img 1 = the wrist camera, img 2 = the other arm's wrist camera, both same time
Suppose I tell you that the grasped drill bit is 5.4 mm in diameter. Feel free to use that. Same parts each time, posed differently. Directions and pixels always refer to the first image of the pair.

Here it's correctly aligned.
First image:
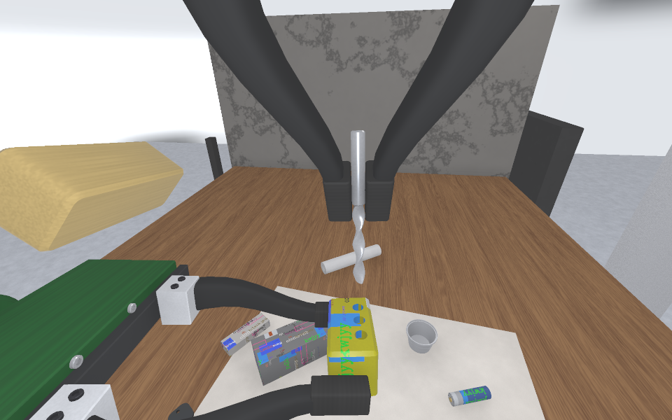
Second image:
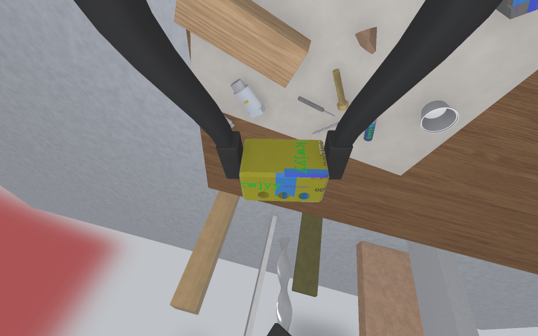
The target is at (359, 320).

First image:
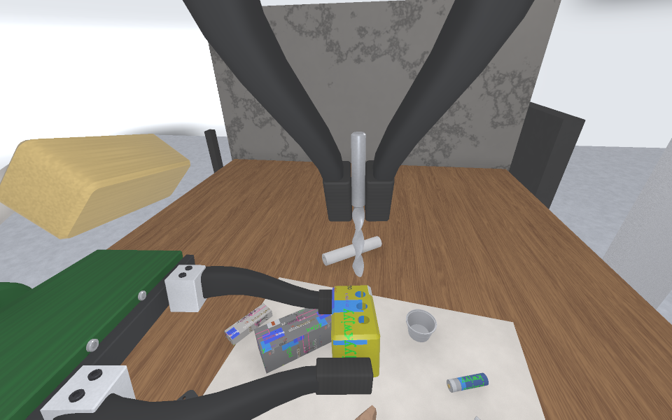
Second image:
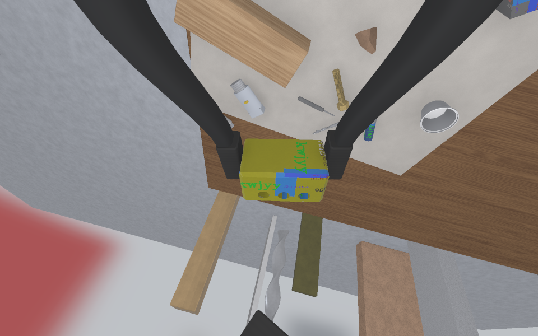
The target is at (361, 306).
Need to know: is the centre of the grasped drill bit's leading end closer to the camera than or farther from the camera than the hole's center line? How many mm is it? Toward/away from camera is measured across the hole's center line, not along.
0.4 mm closer
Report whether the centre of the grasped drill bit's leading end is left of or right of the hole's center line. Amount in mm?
1.7 mm left

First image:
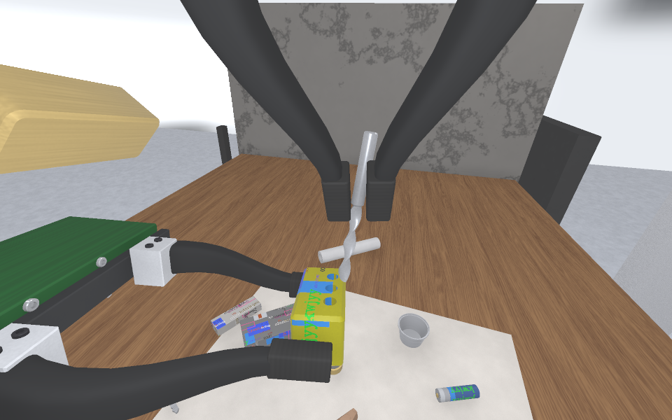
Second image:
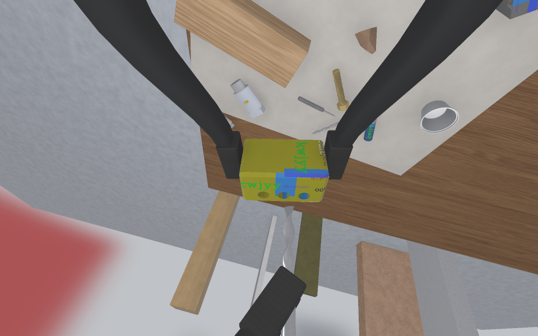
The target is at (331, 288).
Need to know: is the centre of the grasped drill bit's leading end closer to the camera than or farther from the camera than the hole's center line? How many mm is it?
2.6 mm farther
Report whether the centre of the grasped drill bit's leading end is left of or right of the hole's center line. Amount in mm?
5.1 mm right

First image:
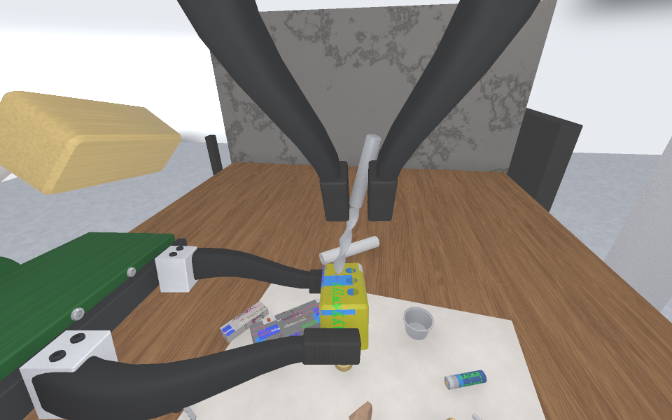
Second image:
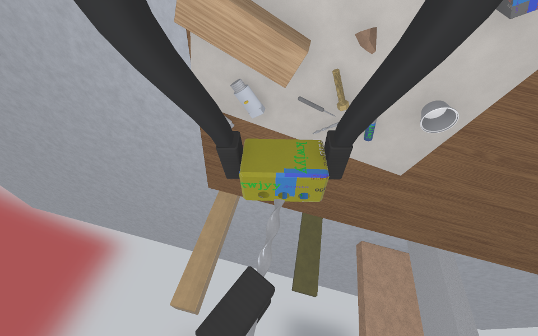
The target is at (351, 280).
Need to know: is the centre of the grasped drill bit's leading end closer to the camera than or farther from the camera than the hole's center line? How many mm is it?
2.2 mm closer
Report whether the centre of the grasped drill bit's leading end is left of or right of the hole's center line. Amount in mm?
6.8 mm left
